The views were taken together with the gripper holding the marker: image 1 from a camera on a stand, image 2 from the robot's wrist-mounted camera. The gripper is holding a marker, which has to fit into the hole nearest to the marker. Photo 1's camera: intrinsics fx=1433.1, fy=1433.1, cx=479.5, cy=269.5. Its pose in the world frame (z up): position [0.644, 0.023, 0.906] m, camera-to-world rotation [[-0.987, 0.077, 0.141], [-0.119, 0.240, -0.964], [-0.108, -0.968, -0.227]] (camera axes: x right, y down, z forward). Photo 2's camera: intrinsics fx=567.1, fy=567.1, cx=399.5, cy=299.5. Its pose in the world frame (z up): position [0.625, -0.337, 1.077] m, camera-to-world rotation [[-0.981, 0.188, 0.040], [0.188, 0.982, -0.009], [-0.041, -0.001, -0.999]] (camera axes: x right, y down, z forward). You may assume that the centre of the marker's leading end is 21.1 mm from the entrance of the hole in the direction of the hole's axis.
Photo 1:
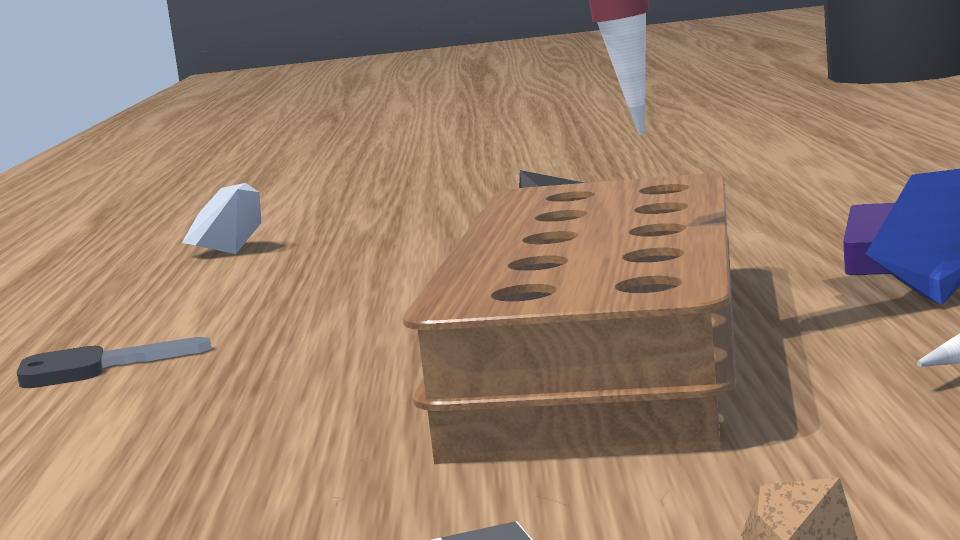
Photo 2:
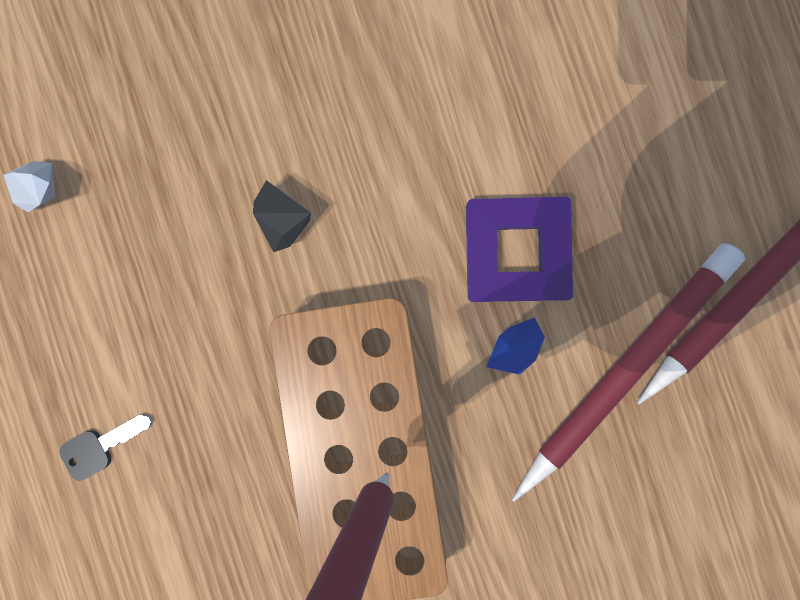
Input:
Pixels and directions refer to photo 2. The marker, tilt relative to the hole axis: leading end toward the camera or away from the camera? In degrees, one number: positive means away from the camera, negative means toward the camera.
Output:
-3.0
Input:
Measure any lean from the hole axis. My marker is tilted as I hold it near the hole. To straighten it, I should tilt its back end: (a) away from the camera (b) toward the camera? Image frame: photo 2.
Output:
b
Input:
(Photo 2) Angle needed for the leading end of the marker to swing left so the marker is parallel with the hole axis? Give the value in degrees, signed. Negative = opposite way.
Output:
4.0
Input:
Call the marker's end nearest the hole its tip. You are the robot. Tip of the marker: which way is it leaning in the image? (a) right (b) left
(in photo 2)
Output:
a
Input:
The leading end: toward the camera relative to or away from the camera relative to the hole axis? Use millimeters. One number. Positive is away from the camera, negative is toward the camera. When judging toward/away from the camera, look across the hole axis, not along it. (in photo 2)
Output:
3.1
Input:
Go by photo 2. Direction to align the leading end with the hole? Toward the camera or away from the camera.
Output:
Toward
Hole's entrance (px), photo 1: [657, 229]
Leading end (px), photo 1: [641, 134]
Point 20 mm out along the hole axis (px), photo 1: [649, 137]
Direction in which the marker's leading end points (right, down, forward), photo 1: [0.19, 0.95, 0.23]
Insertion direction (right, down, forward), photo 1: [0.11, 0.97, 0.23]
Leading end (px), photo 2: [387, 473]
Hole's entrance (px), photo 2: [392, 451]
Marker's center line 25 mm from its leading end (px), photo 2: [376, 499]
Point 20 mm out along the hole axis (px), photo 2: [390, 465]
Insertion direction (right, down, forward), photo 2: [0.04, 0.00, 1.00]
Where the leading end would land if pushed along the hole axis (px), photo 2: [390, 458]
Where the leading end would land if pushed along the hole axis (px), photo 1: [649, 233]
